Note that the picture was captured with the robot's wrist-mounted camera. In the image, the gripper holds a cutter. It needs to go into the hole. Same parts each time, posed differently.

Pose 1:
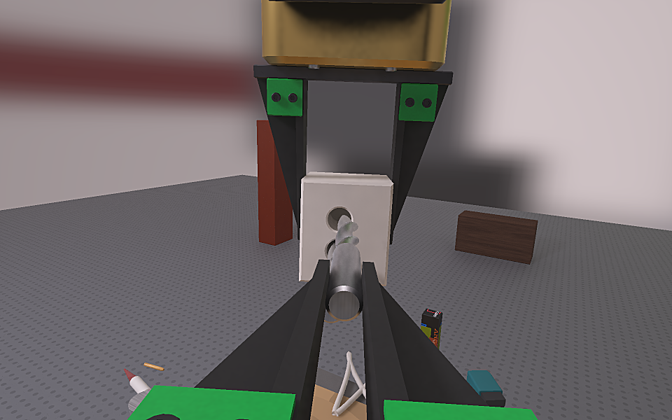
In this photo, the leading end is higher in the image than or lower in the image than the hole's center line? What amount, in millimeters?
higher, 0.2 mm
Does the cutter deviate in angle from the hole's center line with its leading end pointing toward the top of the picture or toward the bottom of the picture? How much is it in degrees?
0°
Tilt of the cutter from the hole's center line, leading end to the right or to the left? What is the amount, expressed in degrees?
0°
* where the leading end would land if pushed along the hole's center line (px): (348, 219)

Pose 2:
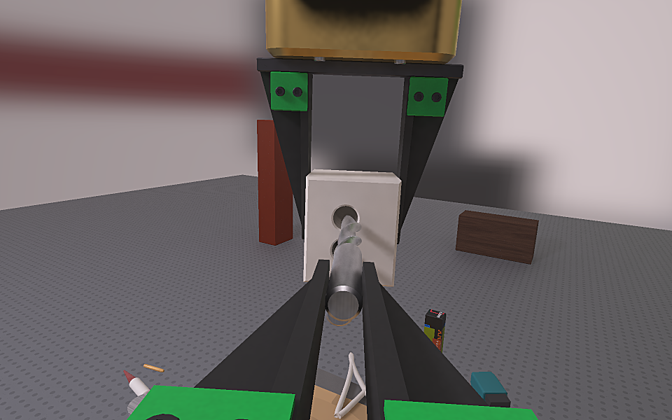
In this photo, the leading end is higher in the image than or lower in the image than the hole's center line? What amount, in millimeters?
lower, 1.9 mm
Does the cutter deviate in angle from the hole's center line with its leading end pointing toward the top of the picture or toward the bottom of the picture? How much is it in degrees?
0°
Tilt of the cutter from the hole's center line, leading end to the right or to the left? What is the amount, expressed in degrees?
right, 1°
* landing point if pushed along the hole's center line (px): (351, 222)

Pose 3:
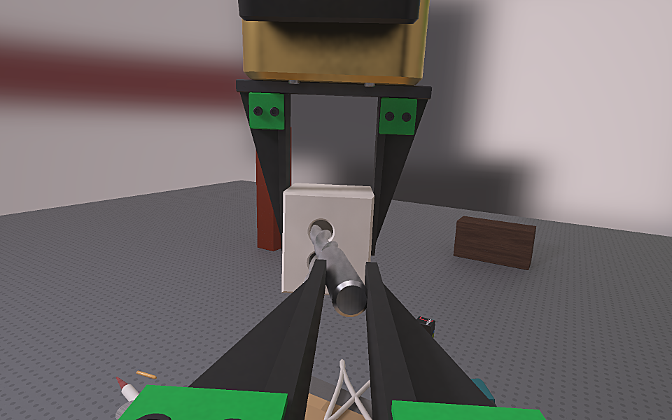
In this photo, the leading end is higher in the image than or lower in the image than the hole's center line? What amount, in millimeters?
higher, 1.8 mm
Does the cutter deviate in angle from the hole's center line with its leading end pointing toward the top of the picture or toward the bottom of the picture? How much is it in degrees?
down, 3°
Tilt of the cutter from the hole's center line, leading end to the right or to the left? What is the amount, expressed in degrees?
left, 10°
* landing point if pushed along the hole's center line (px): (320, 228)

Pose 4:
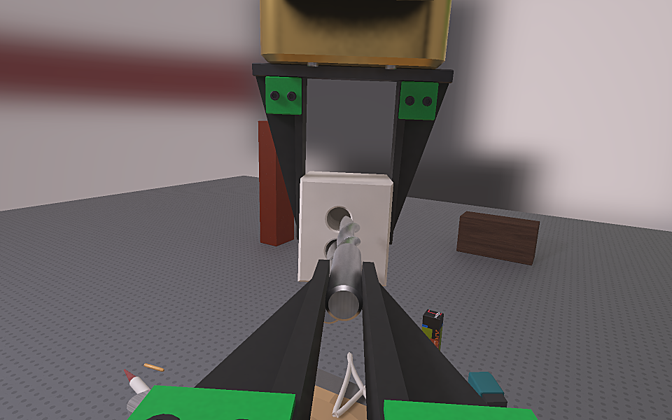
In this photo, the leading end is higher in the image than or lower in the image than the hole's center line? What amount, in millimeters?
lower, 0.9 mm
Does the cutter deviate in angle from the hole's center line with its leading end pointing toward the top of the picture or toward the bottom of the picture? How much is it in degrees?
0°
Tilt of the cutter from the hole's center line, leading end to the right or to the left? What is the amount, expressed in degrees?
0°
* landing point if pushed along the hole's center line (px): (350, 221)

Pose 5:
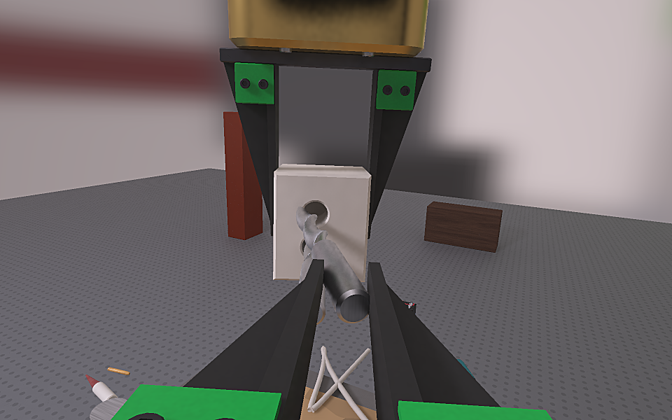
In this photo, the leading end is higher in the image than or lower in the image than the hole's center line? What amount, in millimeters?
higher, 0.1 mm
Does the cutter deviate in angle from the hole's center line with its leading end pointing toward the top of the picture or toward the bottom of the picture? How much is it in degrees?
up, 3°
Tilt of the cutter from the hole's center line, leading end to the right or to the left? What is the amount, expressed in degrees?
left, 10°
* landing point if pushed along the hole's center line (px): (304, 214)

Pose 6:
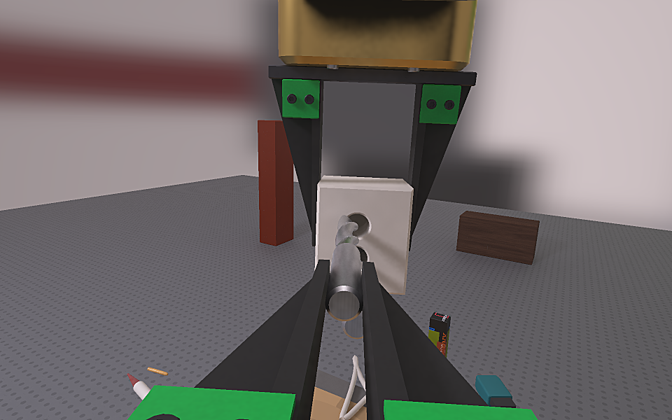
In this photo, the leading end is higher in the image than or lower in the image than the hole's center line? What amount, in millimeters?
higher, 1.6 mm
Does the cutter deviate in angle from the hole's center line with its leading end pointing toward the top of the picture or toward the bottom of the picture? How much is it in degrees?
0°
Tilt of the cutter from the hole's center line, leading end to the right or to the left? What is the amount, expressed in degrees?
0°
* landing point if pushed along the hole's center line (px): (348, 222)

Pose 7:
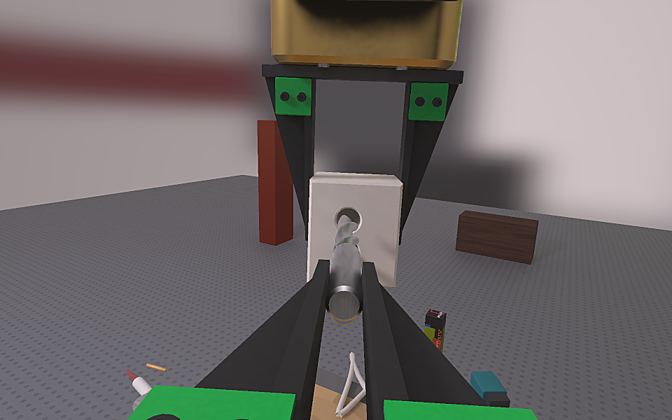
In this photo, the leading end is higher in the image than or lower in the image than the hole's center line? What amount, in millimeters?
0.0 mm
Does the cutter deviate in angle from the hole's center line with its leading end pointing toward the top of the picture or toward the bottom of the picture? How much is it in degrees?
0°
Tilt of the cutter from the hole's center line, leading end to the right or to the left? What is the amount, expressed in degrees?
0°
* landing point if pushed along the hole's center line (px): (348, 220)

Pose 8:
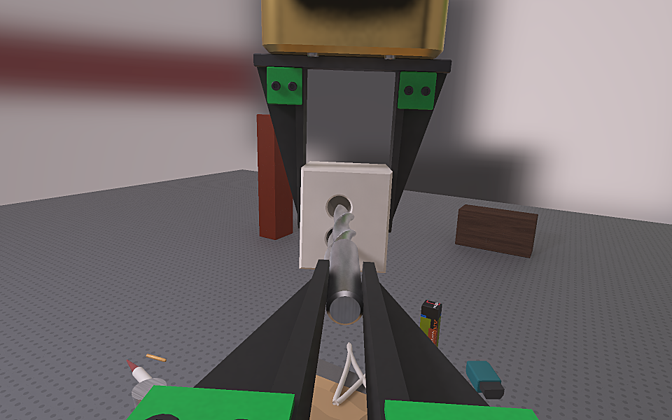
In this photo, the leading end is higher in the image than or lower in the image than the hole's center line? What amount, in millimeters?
lower, 0.1 mm
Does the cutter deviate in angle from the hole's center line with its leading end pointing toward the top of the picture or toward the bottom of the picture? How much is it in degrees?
up, 3°
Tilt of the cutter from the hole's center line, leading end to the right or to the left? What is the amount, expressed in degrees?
left, 1°
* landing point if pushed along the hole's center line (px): (344, 207)
